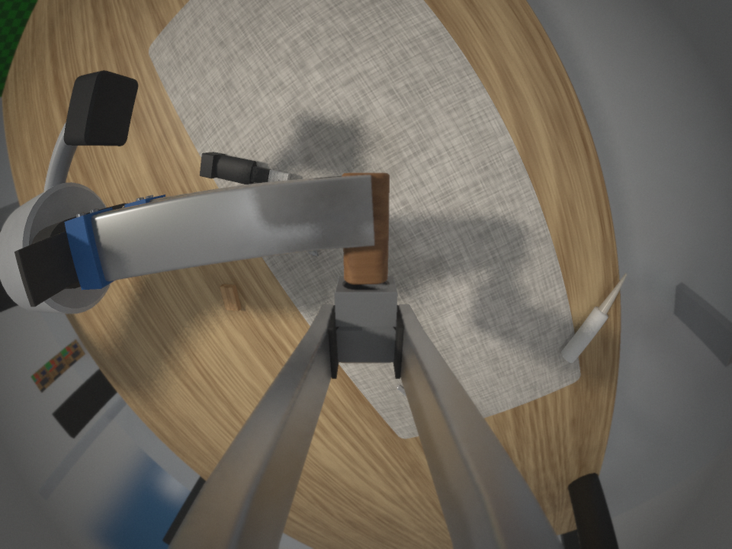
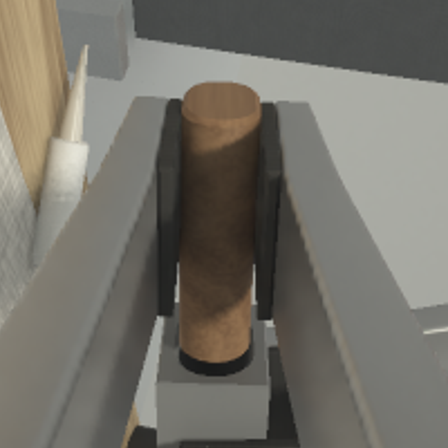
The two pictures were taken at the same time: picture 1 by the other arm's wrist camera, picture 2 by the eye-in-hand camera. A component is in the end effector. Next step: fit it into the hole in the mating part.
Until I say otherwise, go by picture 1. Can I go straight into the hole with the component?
Yes. It's lined up and straight, so push it straight in.
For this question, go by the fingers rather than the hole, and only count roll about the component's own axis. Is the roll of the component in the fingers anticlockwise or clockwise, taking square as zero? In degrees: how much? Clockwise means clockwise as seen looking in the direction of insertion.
0°
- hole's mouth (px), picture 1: (365, 283)
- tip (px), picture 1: (365, 279)
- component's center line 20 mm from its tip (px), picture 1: (365, 227)
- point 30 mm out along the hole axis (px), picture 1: (365, 204)
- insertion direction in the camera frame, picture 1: [0.00, 0.94, 0.35]
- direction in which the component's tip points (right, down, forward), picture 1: [0.00, 0.94, 0.35]
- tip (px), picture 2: (214, 333)
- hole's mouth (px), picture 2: (214, 341)
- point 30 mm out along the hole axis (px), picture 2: (219, 171)
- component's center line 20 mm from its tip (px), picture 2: (217, 223)
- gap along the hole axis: 1.5 mm
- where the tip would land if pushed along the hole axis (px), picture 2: (214, 341)
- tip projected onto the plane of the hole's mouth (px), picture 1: (365, 283)
